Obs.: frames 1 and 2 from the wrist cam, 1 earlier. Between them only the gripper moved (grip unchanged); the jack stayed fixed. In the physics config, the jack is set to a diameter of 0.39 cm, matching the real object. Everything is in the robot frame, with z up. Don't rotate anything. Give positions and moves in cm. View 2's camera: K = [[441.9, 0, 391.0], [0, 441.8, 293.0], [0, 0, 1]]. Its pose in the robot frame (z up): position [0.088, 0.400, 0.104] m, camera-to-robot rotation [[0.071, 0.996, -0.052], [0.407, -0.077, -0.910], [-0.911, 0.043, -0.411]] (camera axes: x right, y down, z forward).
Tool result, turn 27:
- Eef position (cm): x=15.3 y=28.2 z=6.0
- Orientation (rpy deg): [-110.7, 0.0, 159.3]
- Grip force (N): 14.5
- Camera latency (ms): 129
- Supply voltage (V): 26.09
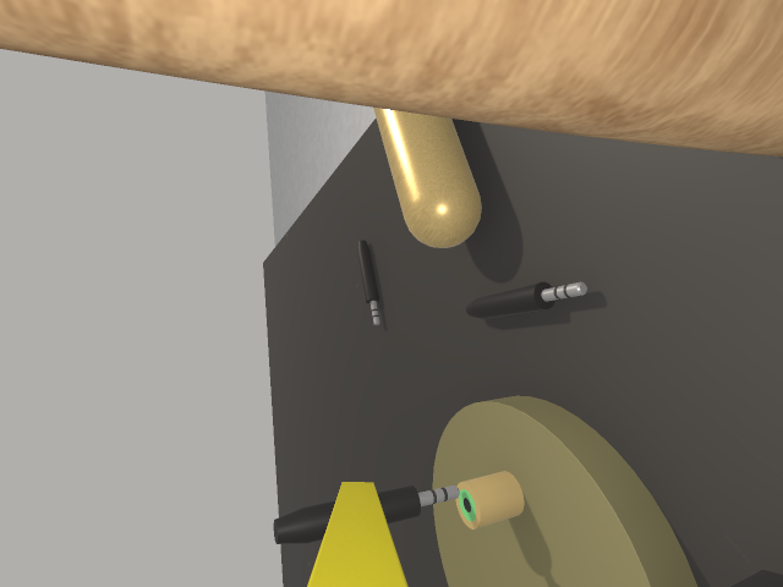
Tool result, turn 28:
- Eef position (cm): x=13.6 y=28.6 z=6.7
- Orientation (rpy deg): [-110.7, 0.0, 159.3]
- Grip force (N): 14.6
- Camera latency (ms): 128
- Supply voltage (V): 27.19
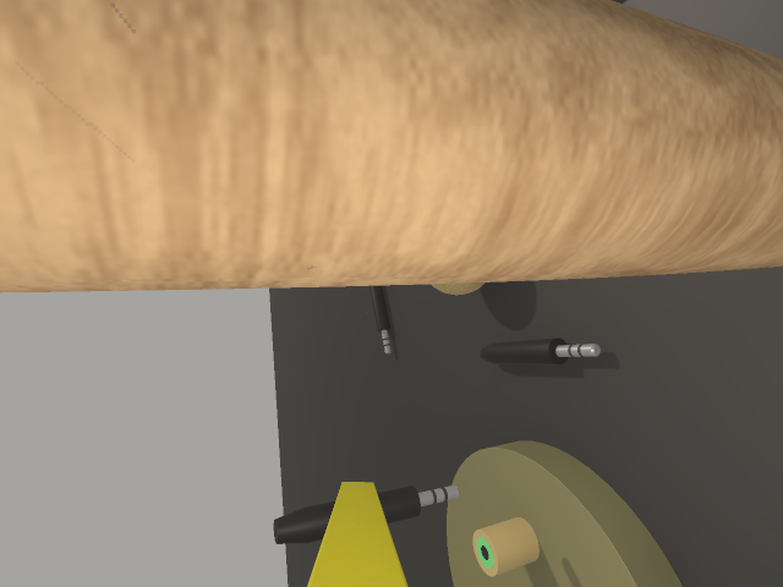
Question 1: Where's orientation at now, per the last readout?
[-110.7, 0.0, 159.3]

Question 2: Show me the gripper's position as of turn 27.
x=15.3 y=28.2 z=6.0
